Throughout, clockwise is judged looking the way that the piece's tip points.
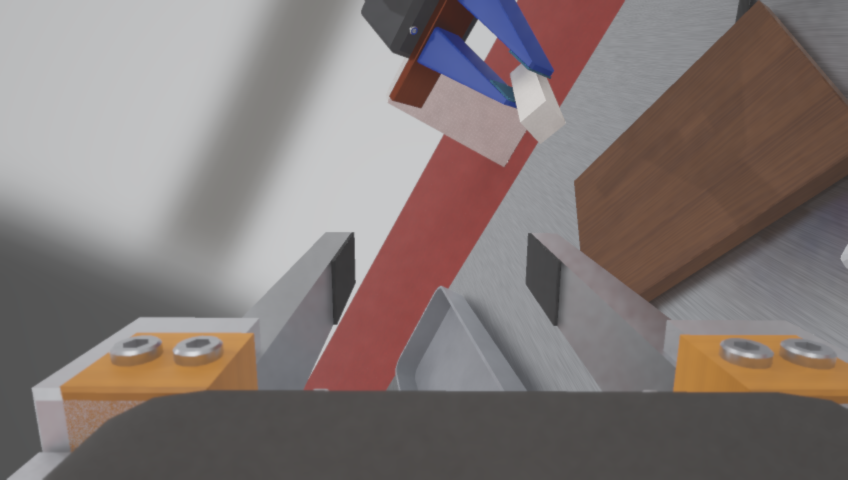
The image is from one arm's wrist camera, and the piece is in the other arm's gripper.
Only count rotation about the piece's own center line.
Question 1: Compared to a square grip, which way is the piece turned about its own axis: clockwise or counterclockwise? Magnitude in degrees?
Counterclockwise, 16 degrees

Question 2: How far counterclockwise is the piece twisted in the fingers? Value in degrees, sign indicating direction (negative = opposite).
16
